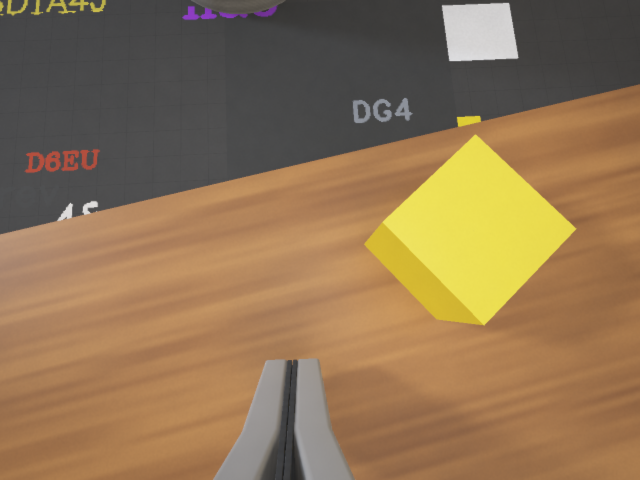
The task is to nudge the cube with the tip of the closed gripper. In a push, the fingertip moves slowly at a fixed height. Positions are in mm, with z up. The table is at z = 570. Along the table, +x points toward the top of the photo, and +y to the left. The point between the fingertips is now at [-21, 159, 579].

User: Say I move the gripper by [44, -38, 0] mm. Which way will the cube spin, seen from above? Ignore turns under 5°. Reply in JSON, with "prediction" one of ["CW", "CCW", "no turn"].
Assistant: {"prediction": "CW"}
